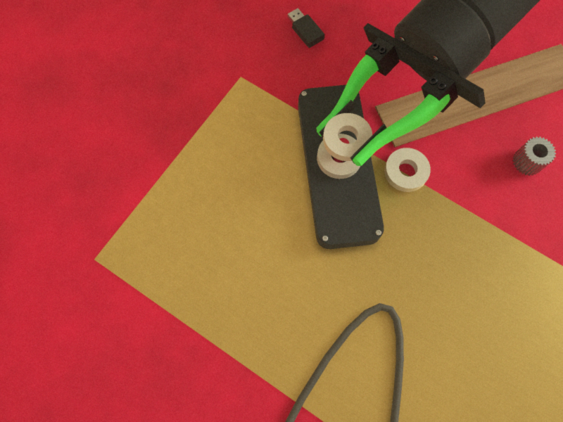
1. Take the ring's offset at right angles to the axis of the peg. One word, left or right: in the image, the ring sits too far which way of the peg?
right
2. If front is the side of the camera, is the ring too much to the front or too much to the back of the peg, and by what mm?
Too much to the back, 2.7 mm.
